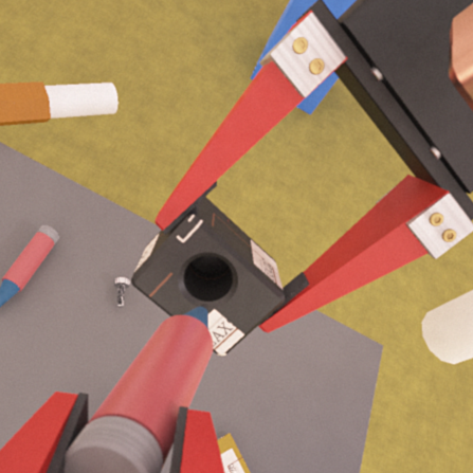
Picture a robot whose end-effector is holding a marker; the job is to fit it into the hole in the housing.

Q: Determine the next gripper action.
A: Swing the marker's tail end 10° right and 3° farther from the camera, pivoting on its leading end. Shift the marker 5.4 mm closer to the camera. Then guide it straight in.
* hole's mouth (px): [207, 281]
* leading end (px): [205, 305]
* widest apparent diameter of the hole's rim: 50 px
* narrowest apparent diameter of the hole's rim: 46 px
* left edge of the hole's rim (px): [183, 278]
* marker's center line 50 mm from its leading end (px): [169, 368]
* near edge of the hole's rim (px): [210, 257]
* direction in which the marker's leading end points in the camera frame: [0.21, -0.36, 0.91]
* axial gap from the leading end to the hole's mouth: 11.3 mm
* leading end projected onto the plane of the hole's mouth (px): [206, 293]
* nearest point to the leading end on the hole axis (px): [206, 292]
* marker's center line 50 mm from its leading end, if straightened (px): [198, 380]
